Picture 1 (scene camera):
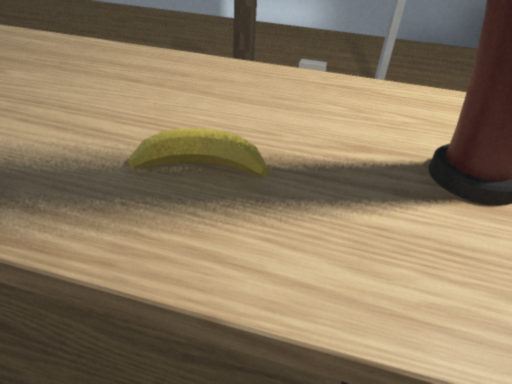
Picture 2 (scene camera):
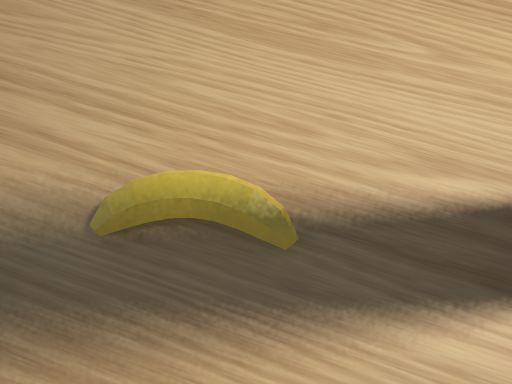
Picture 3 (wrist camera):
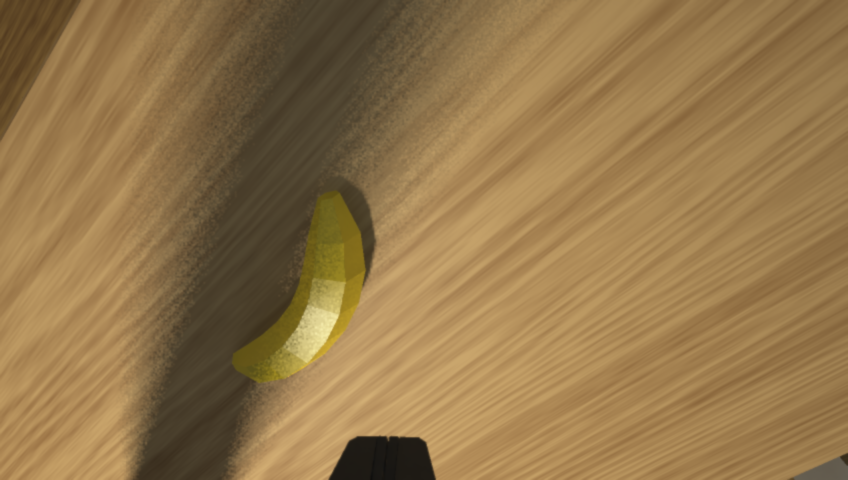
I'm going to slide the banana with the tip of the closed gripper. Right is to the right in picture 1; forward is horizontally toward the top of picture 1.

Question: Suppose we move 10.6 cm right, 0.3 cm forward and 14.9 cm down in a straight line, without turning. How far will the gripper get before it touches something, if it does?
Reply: About 16.4 cm
